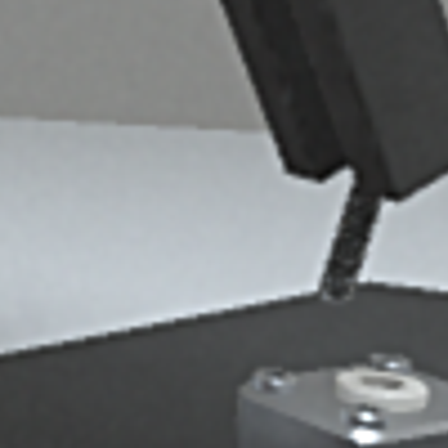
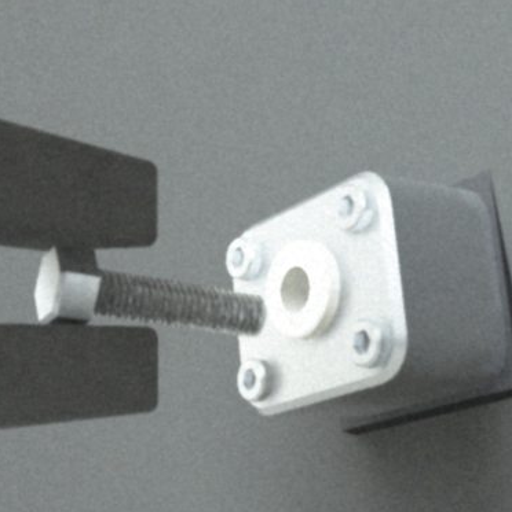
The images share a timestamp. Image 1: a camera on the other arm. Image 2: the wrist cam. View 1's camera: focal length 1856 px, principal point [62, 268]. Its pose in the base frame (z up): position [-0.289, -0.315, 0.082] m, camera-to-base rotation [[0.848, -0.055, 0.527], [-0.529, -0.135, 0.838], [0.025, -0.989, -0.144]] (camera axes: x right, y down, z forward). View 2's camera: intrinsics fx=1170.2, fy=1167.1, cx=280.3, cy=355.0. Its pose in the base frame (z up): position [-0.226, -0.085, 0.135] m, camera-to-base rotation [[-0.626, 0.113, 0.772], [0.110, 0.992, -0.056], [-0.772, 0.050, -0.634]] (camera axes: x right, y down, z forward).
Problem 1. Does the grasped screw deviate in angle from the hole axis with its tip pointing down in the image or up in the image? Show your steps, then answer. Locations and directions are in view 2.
Tip at [257, 316]
20 mm back along its center line: [116, 294]
If it were straight, that would be at [127, 306]
The difference has a component of 10.6 px up in the image
At about 8.03 px/mm, that's 10.6 / 8.03 = 1.3 mm
Its rear end leans asin(1.3 / 20) = 4° that way, so its tip points down in the image
So: Down

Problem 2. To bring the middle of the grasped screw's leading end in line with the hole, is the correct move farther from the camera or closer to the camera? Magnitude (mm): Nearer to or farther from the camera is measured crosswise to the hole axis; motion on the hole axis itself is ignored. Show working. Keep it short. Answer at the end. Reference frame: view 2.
View 2: tip at [257, 316], hole at [294, 289]
View 1: tip at [333, 298], hole at [381, 382]
Let g be the gap along the axis, d the offset away from view 2's camera, and s the offset downward in view 2
s ≈ 4.2 mm
In view 2 it looks 4.7 mm out along the axis: 0.78 g + 0.62 d - 0.01 s = 4.7
In view 1 it looks -8.8 mm across the axis (right is positive): 0.85 d - 0.52 s = -8.8
Solving: g = 12.3 mm, d = -7.8 mm
So: Farther, 7.8 mm

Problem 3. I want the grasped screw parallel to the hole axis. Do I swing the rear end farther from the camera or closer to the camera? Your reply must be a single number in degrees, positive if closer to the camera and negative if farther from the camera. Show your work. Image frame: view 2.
If it were straight, the grasped screw would be seen about 53° from end-on
It's seen about 63° from end-on
Its rear end leans 63 - 53 = 10° farther from the camera, so its tip points closer to the camera
So: 10
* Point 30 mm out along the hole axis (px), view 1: [405, 191]
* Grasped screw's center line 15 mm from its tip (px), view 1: [362, 206]
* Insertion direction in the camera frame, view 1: [-0.08, 0.97, 0.22]
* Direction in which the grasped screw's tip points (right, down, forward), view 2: [0.87, 0.12, 0.47]
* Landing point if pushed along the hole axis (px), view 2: [326, 322]
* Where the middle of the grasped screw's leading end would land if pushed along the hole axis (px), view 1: [324, 375]
